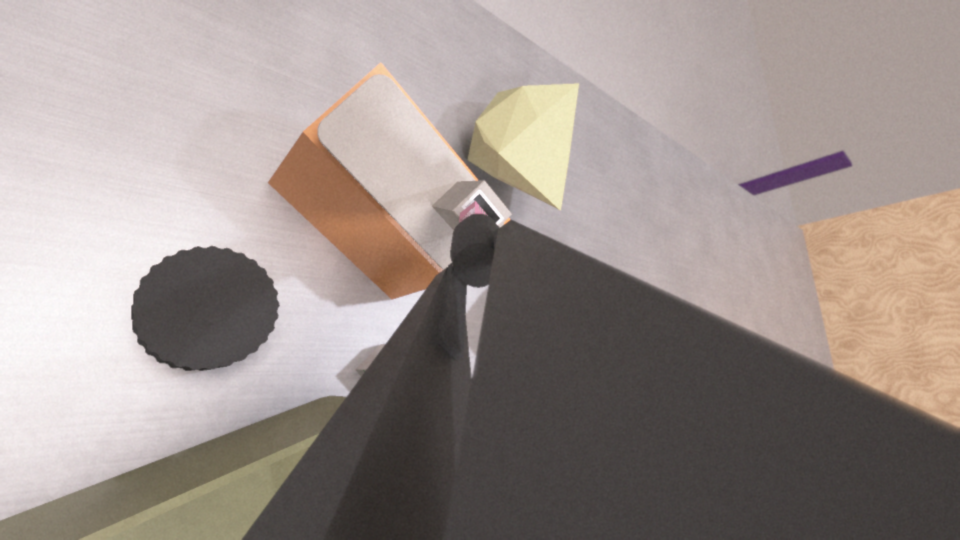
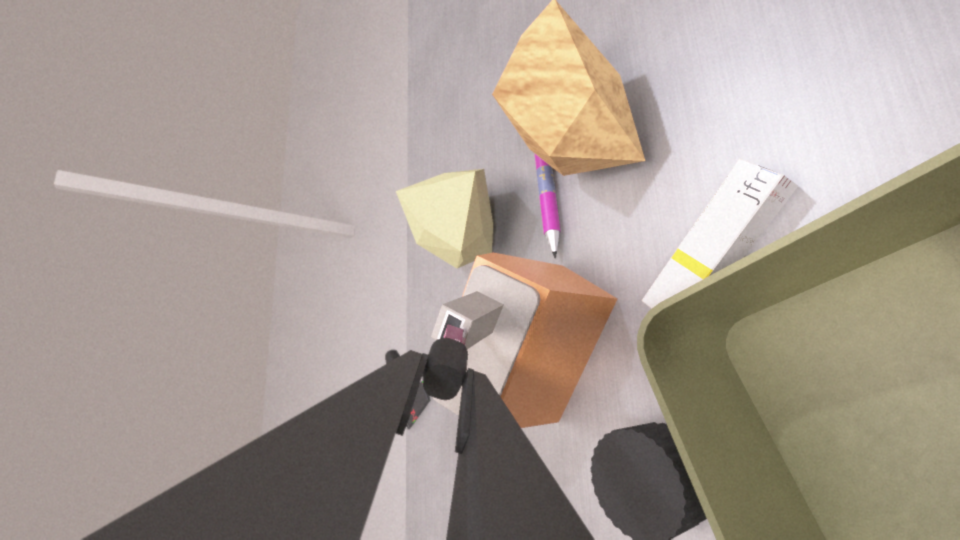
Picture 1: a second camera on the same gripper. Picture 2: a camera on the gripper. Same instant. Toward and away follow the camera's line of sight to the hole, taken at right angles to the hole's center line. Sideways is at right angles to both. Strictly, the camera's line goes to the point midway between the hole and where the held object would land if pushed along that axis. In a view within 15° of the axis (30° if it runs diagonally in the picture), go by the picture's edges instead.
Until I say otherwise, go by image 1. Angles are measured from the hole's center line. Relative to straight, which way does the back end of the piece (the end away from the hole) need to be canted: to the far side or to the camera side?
Far side
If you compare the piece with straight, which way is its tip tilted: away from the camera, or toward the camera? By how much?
Away from the camera, 14.0 degrees
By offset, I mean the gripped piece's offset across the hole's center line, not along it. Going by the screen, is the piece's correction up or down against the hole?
The correction is up on the screen.
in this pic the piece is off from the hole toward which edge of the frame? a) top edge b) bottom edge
b
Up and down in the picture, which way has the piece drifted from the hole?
Down
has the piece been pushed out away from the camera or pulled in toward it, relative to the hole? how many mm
pulled in toward the camera, 3.1 mm
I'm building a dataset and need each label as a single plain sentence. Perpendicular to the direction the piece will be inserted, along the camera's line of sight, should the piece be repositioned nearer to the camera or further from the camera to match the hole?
It should be repositioned further from the camera.
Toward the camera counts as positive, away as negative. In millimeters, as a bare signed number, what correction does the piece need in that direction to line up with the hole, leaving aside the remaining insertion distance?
-3.1
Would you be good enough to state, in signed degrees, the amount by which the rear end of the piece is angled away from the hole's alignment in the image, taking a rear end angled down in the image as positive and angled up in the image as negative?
+20.3°
